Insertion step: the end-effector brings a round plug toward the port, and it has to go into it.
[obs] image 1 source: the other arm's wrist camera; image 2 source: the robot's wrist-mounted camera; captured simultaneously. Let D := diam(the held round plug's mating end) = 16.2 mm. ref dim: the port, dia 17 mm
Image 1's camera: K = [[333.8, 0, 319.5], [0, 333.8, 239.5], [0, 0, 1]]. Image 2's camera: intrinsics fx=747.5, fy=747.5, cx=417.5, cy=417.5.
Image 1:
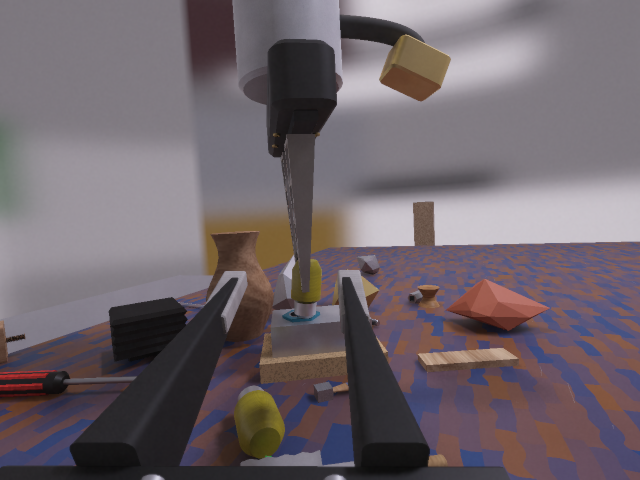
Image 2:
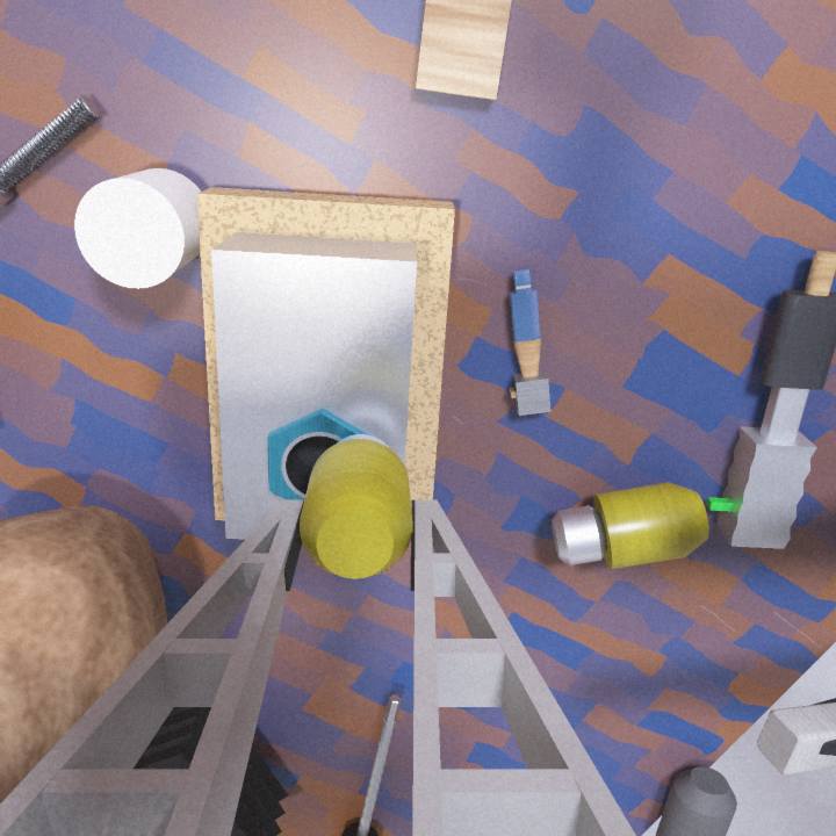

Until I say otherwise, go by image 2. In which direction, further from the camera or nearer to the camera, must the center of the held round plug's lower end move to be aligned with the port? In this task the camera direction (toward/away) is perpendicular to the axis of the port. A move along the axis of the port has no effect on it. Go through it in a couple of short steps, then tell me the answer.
Image 2: tip at (361, 463), port at (320, 467)
Image 1: tip at (304, 315), port at (301, 313)
Let g be the gap along the axis, d the offset away from image 2's camera, and s the offset to the right in image 2
s ≈ 9.3 mm
In image 2 it looks -3.5 mm out along the axis: 0.47 g + 0.88 d - 0.05 s = -3.5
In image 1 it looks -2.0 mm out along the axis: 0.96 g + 0.04 d - 0.28 s = -2.0
Solving: g = 0.8 mm, d = -3.9 mm
Answer: Further
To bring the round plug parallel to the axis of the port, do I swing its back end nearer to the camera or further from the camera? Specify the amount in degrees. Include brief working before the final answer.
If it were straight, the round plug would be seen about 27° from end-on
It's seen about 21° from end-on
Its back end leans 27 - 21 = 6° nearer to the camera, so its tip points further from the camera
Answer: 6° further
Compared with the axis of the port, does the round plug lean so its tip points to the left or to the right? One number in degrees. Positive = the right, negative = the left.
-1
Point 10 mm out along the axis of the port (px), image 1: (300, 300)
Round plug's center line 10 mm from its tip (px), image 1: (305, 302)
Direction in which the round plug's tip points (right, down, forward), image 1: [-0.05, 0.99, 0.10]
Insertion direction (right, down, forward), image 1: [0.06, 1.00, 0.07]
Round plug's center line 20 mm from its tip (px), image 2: (358, 496)
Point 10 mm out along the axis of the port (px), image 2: (315, 487)
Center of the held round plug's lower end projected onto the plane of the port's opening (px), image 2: (361, 461)
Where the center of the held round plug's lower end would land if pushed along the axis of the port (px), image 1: (304, 316)
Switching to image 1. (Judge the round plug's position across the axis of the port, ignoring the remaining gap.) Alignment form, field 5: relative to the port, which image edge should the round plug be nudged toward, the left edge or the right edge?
Left edge
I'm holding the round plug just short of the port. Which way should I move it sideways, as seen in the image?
Left.
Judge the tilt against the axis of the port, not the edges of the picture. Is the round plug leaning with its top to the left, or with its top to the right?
Top to the right
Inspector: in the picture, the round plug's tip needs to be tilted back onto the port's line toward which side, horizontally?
Right
